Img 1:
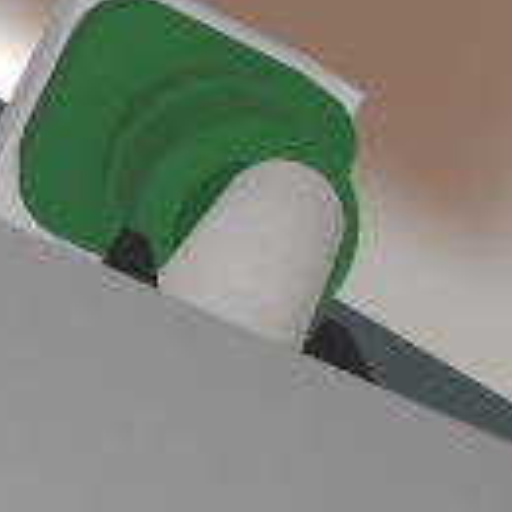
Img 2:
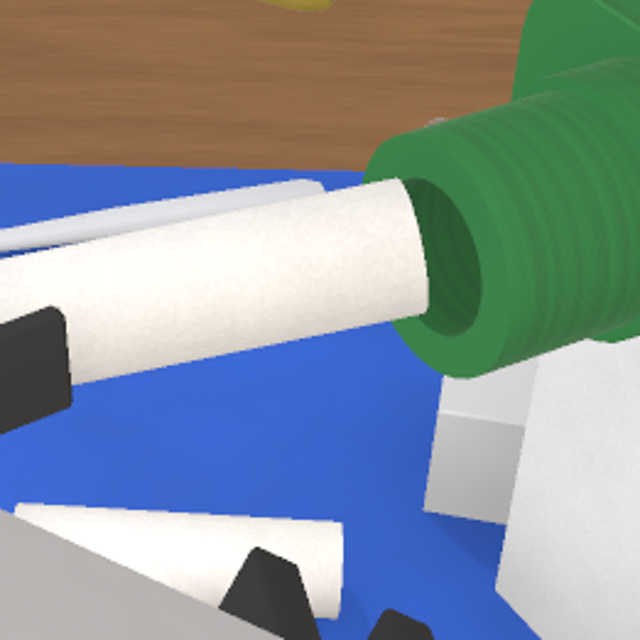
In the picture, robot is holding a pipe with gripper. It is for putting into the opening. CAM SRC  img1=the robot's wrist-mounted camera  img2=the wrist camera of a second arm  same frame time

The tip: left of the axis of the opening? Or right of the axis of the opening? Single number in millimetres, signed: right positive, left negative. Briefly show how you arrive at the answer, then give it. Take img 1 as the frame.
Tip at (280, 221), opening at (248, 234)
Gap along the axis ≈ 5.4 mm
Pushed straight in, it lands at (273, 211)
Its miss has a component of 24.0 px right
Scale that way ≈ 6.44 px/mm
Offset = 24.0 / 6.44 = 3.7 mm
Answer: 3.7
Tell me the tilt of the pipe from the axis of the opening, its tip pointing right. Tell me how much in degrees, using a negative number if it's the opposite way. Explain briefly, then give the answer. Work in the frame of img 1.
Tip at (280, 221)
30 mm back along its center line: (242, 289)
If it were straight, that would be at (332, 293)
The difference has a component of 87.3 px left
At about 7.88 px/mm, that's 87.3 / 7.88 = 11.1 mm
Its back end leans asin(11.1 / 30) = 22° that way, so its tip points right
Answer: 22
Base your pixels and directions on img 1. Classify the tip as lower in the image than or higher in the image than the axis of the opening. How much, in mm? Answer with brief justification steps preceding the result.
Tip at (280, 221), opening at (248, 234)
Gap along the axis ≈ 5.4 mm
Pushed straight in, it lands at (273, 211)
Its miss has a component of 22.8 px up in the image
Scale that way ≈ 6.31 px/mm
Offset = 22.8 / 6.31 = 3.6 mm
Answer: Higher, 3.6 mm
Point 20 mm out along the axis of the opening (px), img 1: (275, 279)
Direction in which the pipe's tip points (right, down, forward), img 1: [0.34, -0.19, 0.92]
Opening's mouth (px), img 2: (431, 257)
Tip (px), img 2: (409, 245)
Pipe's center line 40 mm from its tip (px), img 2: (120, 305)
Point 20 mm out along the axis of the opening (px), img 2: (308, 296)
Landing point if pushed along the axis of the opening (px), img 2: (442, 235)
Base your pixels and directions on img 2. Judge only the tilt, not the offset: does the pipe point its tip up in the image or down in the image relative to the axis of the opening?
Down
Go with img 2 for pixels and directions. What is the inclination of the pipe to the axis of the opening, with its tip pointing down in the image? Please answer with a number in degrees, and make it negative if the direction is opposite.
6
